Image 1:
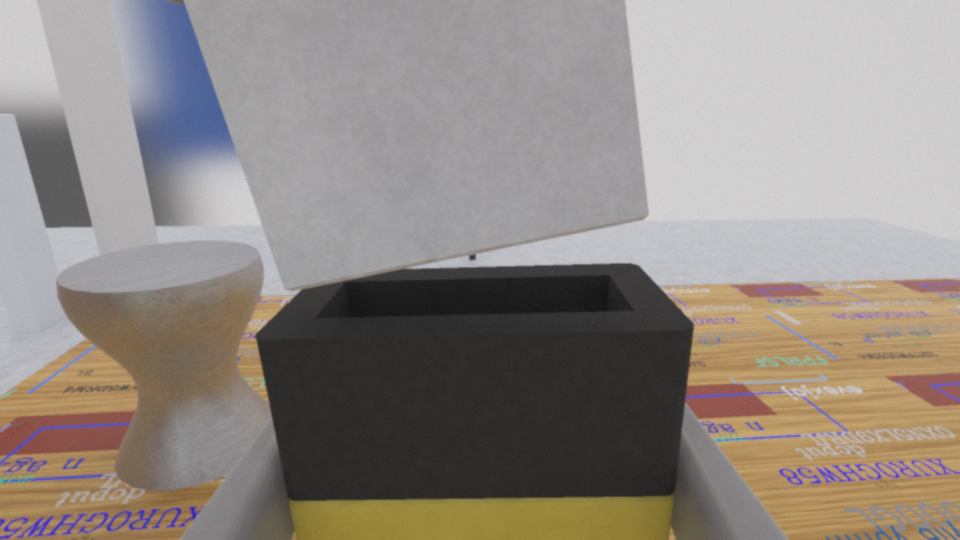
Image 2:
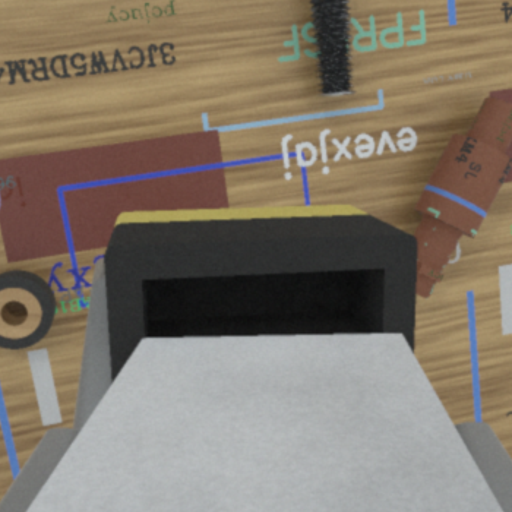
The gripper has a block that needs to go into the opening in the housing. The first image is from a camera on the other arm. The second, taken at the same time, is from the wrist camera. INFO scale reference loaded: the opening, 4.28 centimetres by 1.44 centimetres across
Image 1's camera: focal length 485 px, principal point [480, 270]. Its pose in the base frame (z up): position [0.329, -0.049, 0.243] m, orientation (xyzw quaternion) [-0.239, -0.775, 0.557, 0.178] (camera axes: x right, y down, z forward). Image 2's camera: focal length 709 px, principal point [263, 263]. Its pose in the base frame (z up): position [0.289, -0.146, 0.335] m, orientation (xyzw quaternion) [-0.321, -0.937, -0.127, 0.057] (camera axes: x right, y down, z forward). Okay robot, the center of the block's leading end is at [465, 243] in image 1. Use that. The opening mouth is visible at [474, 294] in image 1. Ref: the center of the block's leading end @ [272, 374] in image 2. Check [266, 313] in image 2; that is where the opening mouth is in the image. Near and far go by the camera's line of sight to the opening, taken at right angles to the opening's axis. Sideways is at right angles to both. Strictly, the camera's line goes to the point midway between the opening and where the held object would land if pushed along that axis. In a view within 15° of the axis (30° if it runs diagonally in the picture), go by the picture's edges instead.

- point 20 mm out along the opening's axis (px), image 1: [469, 156]
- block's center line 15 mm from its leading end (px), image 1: [437, 122]
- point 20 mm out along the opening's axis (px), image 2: [286, 350]
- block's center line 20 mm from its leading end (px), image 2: [270, 424]
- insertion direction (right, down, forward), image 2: [-0.15, -0.21, 0.97]
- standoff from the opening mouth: 10.0 mm
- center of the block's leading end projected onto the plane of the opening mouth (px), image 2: [263, 354]
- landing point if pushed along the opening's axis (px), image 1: [468, 315]
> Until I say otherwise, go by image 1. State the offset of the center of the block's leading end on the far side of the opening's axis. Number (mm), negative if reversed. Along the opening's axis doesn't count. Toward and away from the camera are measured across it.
-7.5
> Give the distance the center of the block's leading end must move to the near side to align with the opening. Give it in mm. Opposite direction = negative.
-7.5
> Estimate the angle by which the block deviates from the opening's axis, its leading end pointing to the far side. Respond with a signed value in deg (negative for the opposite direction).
-2
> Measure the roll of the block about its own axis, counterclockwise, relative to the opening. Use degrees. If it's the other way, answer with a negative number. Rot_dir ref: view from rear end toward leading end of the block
1
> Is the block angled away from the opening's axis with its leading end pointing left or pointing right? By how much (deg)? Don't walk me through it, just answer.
10 deg right
